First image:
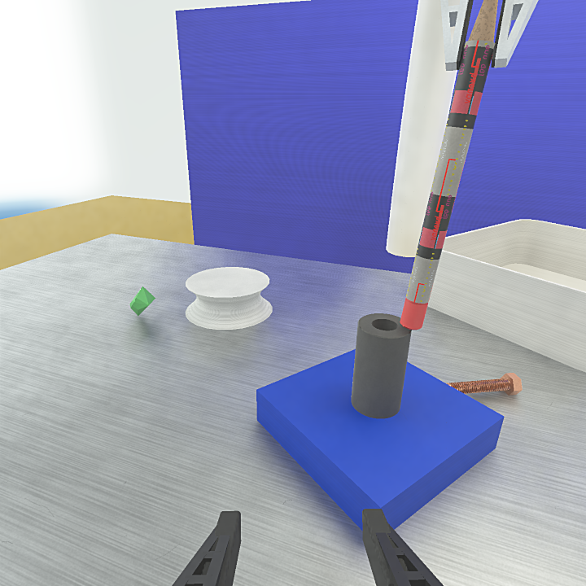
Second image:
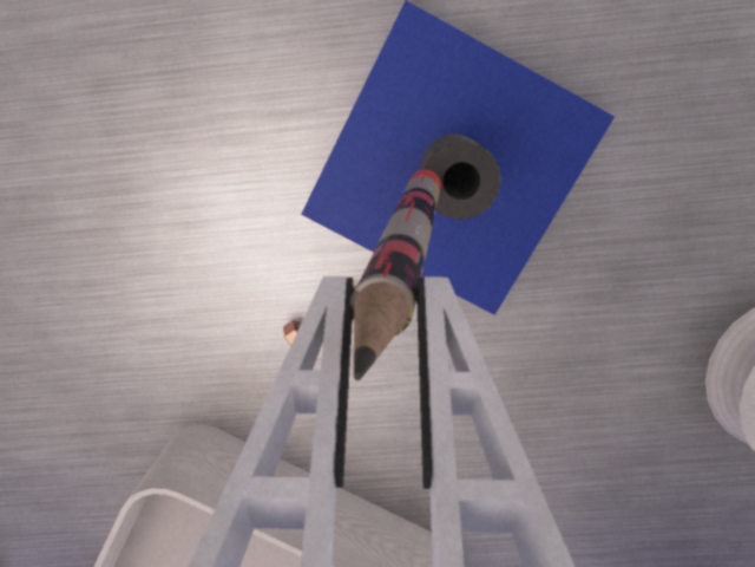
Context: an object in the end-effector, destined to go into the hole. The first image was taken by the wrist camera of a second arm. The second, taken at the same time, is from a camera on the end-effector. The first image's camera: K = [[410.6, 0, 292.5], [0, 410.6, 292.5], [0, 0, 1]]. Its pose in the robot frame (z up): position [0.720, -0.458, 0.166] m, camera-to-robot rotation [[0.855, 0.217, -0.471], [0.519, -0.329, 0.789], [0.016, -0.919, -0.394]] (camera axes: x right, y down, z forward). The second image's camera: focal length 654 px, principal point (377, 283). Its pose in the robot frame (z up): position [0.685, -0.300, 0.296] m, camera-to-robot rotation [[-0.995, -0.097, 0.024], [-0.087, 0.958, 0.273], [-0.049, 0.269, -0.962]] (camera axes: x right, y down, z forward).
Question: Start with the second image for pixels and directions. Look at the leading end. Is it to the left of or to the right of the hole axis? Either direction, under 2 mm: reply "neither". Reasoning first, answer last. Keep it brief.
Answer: Leading end at (424, 184), hole at (461, 181)
Gap along the axis ≈ 1.9 mm
Pushed straight in, it lands at (424, 184)
Its miss has a component of 36.6 px to the left
Scale that way ≈ 2.92 px/mm
Offset = 36.6 / 2.92 = 12.5 mm
=> Left
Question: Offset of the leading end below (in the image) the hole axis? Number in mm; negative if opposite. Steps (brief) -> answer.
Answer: Leading end at (424, 184), hole at (461, 181)
Gap along the axis ≈ 1.9 mm
Pushed straight in, it lands at (424, 184)
Its miss has a component of 3.4 px toward the bottom of the picture
Scale that way ≈ 2.93 px/mm
Offset = 3.4 / 2.93 = 1.2 mm
=> +1.2
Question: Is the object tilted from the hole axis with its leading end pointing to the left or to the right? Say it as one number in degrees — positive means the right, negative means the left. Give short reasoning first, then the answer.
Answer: Leading end at (424, 184)
50 mm back along its center line: (413, 216)
If it were straight, that would be at (428, 208)
The difference has a component of 14.7 px to the left
At about 3.74 px/mm, that's 14.7 / 3.74 = 3.9 mm
Its rear end leans asin(3.9 / 50) = 4° that way, so its leading end points to the right
=> +4
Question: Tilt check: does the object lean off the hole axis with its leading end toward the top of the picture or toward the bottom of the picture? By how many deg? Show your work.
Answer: Leading end at (424, 184)
50 mm back along its center line: (413, 216)
If it were straight, that would be at (428, 208)
The difference has a component of 8.5 px toward the bottom of the picture
At about 3.7 px/mm, that's 8.5 / 3.7 = 2.3 mm
Its rear end leans asin(2.3 / 50) = 3° that way, so its leading end points toward the top of the picture
=> Up, 3 degrees
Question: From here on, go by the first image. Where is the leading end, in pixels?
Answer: (410, 325)
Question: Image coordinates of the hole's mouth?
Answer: (384, 324)
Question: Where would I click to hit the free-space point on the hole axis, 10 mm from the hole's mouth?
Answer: (386, 306)
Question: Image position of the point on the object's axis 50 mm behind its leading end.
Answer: (435, 226)
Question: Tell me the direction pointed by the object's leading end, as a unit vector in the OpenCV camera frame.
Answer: [-0.11, 0.92, 0.39]
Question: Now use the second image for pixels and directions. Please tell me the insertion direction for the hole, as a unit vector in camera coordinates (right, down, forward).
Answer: [0.05, -0.27, 0.96]
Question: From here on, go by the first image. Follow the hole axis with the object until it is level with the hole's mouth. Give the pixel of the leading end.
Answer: (410, 329)
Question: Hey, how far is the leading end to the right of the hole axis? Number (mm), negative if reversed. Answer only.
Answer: +12.5
